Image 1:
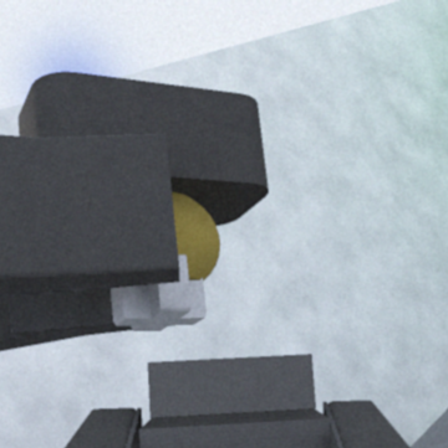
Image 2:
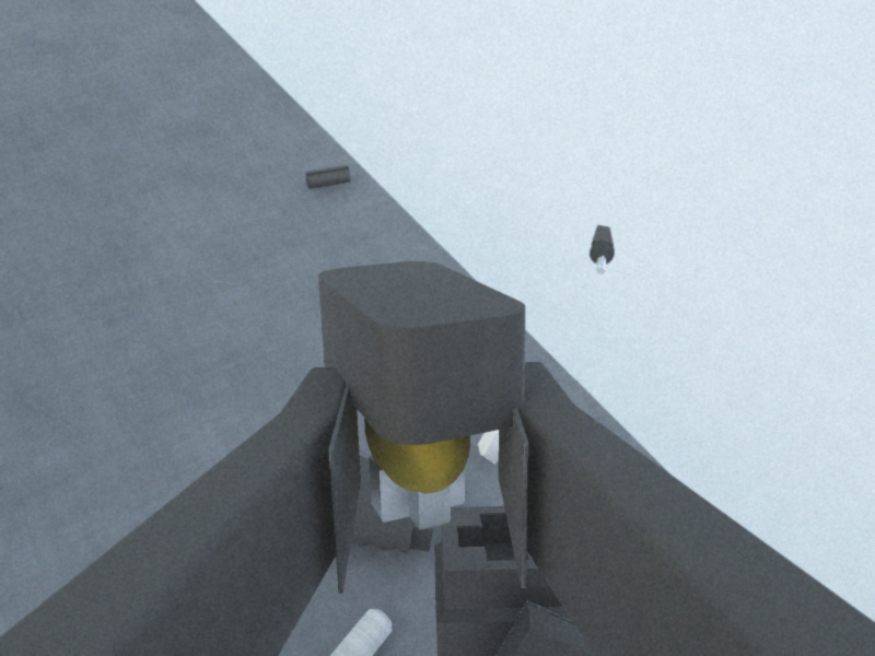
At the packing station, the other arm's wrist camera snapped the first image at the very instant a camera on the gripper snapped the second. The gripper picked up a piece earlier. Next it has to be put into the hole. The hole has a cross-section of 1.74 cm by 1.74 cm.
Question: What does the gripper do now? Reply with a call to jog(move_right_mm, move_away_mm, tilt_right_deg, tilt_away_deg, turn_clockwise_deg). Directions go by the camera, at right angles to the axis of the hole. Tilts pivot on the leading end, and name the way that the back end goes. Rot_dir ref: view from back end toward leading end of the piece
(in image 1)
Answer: jog(10.4, -16.0, 3, 0, 22)

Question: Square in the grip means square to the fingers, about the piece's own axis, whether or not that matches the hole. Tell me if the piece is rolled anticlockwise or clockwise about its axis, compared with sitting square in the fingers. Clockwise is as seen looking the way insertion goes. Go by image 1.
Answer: anticlockwise
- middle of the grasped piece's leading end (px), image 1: [160, 321]
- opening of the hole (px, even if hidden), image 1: [226, 371]
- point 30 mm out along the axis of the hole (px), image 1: [214, 191]
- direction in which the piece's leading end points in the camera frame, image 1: [0.11, 0.98, -0.15]
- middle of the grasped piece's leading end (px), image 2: [418, 505]
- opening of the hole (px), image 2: [502, 535]
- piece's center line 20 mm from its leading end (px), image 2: [415, 401]
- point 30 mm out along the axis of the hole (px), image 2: [502, 390]
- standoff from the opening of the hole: 12.1 mm
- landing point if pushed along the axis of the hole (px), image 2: [420, 566]
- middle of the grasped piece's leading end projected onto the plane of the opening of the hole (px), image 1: [164, 388]
